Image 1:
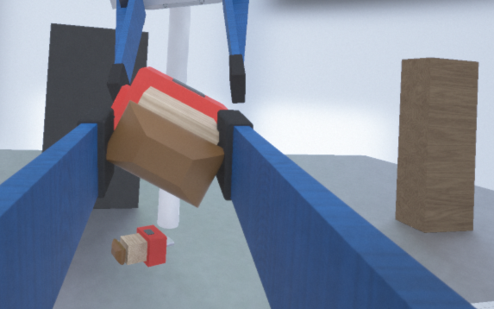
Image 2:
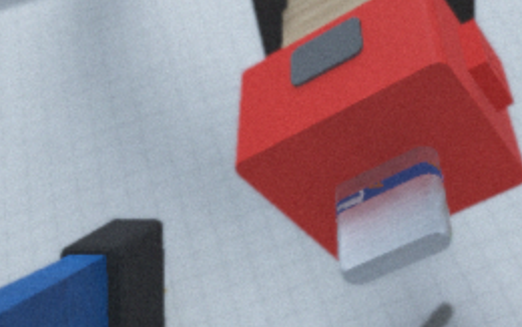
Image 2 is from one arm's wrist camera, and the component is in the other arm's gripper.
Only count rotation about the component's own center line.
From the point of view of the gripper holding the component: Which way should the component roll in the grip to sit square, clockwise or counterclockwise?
counterclockwise
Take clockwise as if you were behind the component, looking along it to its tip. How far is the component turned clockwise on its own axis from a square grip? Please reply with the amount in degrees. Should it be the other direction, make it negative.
26
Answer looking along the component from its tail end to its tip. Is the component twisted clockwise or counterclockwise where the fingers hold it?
clockwise
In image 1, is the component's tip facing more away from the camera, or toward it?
away
